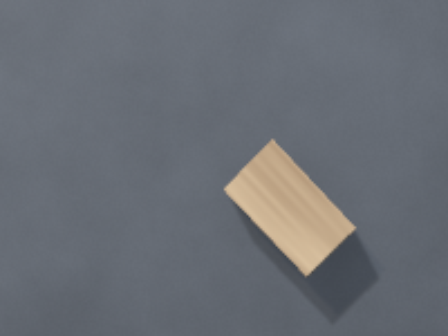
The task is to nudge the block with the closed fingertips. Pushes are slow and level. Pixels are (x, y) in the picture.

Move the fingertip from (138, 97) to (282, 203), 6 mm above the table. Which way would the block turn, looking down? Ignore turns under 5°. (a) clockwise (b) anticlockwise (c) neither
c
